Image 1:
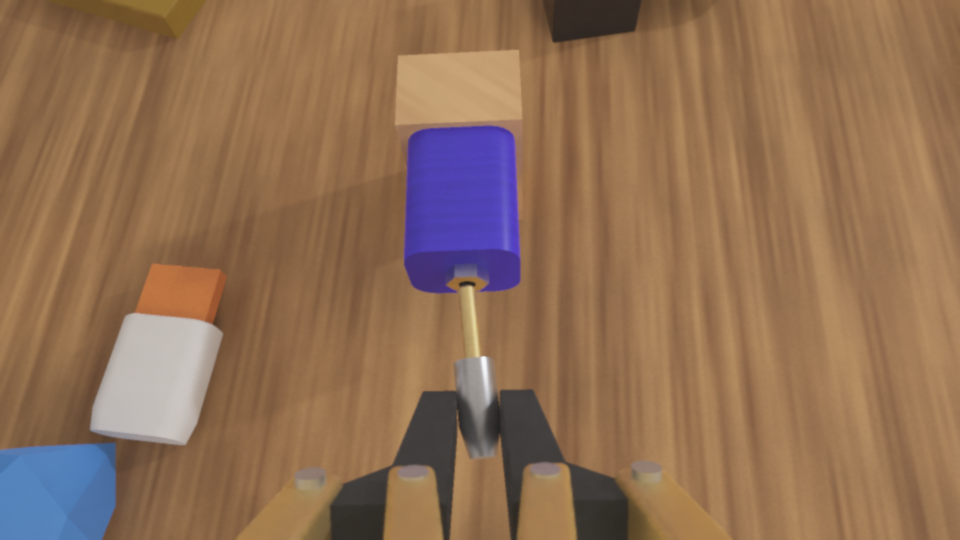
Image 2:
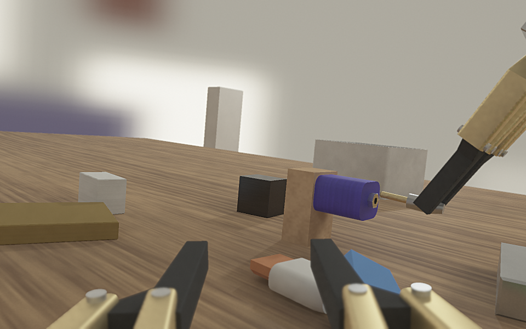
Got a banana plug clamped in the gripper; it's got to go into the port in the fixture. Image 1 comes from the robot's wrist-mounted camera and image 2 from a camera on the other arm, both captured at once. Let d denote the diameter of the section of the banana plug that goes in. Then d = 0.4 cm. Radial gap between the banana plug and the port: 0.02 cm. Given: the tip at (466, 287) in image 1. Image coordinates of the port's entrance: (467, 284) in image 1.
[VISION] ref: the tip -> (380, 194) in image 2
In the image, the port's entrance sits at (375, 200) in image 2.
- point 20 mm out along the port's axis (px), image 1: (467, 363)
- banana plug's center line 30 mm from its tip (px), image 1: (479, 415)
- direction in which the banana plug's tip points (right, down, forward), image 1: [-0.11, -0.93, 0.35]
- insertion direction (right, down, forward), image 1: [-0.02, -0.91, 0.41]
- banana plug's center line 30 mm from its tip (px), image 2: (428, 205)
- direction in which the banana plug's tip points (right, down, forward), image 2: [-0.82, -0.19, 0.54]
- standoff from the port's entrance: 3 mm
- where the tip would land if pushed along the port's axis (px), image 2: (376, 193)
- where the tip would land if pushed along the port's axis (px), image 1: (466, 276)

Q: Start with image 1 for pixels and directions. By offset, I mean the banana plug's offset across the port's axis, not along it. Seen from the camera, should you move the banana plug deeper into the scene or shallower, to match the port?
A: Deeper

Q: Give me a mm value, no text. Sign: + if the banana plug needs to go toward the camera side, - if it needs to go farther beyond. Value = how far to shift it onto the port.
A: -5

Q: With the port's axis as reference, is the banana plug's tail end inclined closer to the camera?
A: no

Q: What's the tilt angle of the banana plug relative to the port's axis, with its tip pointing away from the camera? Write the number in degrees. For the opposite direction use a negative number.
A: -4

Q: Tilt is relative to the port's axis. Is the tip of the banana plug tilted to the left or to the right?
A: The tip is tilted to the left.
